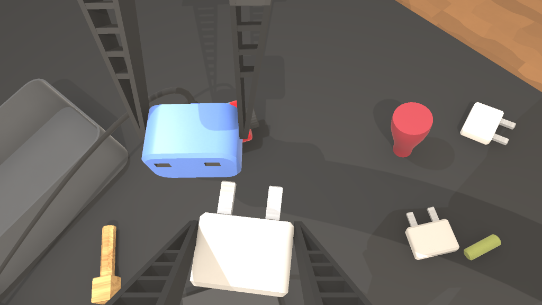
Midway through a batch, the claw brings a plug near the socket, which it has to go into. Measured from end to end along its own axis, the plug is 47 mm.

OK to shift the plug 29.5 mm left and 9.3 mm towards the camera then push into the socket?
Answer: Not yet. Swing the plug's tail end 5° right and 10° towards the camera, pivoting on its leading end. Then make that move, and slide it straight in.
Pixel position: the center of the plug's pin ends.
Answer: (252, 184)
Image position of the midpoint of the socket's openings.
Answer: (187, 164)
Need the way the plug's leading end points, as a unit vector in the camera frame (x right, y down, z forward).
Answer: [0.11, -0.96, 0.24]
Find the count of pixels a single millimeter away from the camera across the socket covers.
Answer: 0.8
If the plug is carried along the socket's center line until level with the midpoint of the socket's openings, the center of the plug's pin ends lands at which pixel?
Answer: (252, 175)
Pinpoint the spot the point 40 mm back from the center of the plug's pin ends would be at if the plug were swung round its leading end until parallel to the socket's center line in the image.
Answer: (250, 274)
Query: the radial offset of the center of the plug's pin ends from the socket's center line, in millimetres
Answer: 30.9 mm
